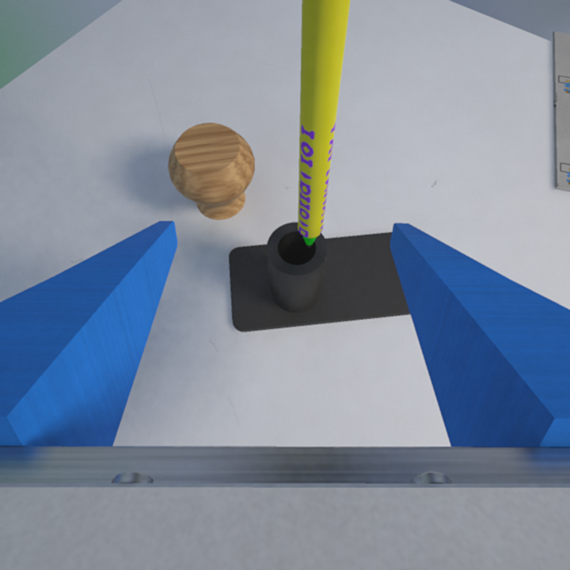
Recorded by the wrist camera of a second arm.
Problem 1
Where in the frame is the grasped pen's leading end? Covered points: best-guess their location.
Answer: (308, 246)
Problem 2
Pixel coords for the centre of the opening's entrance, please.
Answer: (296, 247)
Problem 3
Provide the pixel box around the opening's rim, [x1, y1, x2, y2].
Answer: [277, 231, 316, 265]
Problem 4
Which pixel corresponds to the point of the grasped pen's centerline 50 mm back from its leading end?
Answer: (316, 145)
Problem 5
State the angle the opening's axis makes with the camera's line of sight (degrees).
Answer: 29°
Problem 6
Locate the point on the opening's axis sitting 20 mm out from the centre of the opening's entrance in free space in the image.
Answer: (297, 216)
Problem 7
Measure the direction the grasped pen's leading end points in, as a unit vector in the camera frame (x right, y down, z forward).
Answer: [0.01, 0.41, 0.91]
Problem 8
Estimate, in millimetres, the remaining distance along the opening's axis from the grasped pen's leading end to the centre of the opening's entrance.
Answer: 1.2 mm
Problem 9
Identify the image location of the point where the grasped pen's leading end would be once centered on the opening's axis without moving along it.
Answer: (296, 246)
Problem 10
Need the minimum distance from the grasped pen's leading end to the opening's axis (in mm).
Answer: 4.3 mm
